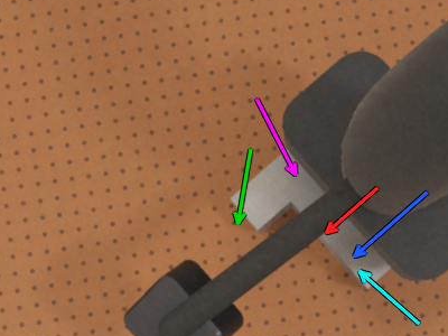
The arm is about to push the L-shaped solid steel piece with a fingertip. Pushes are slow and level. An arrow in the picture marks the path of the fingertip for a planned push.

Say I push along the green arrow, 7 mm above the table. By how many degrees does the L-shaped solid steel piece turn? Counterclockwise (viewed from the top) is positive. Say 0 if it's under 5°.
25
